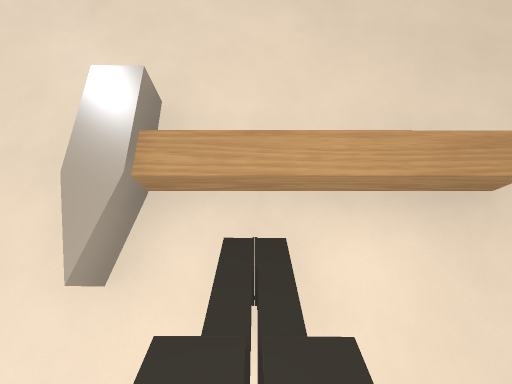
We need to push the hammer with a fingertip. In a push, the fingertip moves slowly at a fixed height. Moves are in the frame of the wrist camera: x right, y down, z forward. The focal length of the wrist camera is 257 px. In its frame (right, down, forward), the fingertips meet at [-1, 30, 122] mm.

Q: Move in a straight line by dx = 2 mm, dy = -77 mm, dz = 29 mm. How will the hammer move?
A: It slides, and turns counterclockwise by about 40° (seen from above).

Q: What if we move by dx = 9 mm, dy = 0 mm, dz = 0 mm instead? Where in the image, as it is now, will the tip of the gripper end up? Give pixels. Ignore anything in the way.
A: [273, 255]

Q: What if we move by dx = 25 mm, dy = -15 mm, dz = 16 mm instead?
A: [302, 219]
